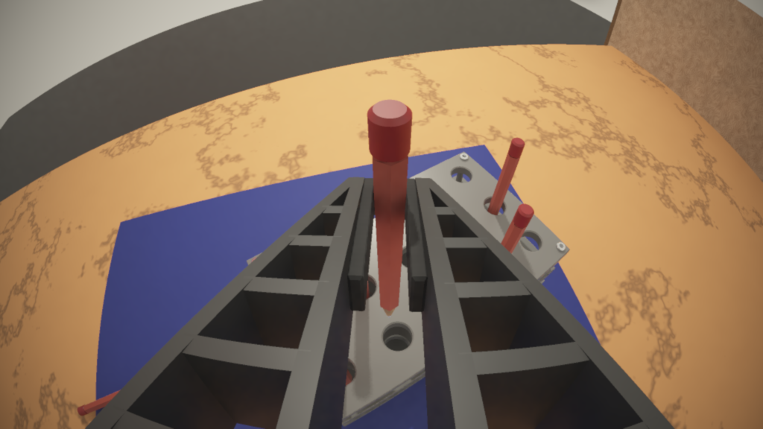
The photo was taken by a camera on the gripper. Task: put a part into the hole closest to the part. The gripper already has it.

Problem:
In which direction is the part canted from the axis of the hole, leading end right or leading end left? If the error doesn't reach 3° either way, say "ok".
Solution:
ok
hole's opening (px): (397, 336)
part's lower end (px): (389, 317)
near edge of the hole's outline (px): (396, 350)
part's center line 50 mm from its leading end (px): (389, 259)
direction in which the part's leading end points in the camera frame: [0.00, 0.62, 0.79]
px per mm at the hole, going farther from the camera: 1.8
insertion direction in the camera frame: [0.00, 0.62, 0.79]
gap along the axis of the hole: 31 mm
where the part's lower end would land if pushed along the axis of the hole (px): (388, 337)
